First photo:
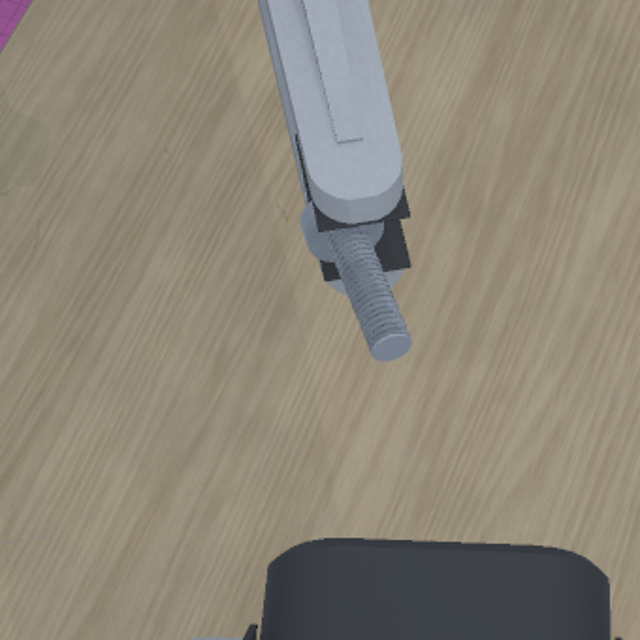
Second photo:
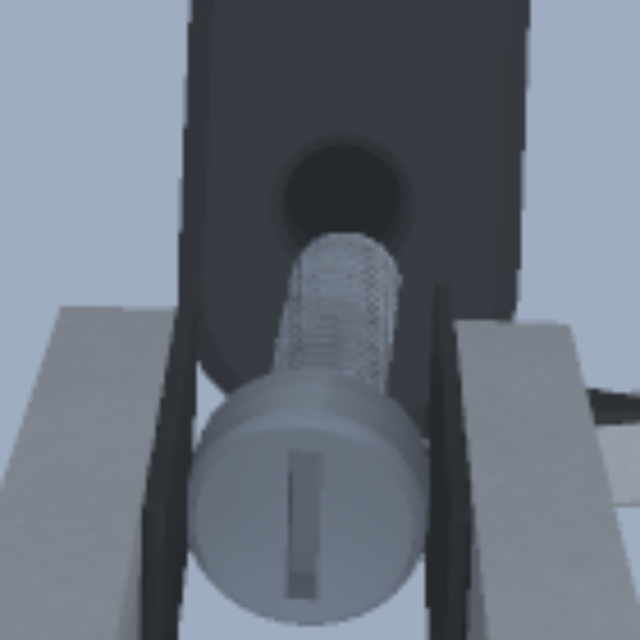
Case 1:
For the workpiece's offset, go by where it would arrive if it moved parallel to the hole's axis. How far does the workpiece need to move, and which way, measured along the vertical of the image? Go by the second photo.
1.7 mm toward the top
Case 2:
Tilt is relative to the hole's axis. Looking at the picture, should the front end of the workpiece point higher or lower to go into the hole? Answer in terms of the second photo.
lower
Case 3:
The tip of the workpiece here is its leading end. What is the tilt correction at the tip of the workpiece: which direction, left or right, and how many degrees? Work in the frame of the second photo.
Left, 4.2°
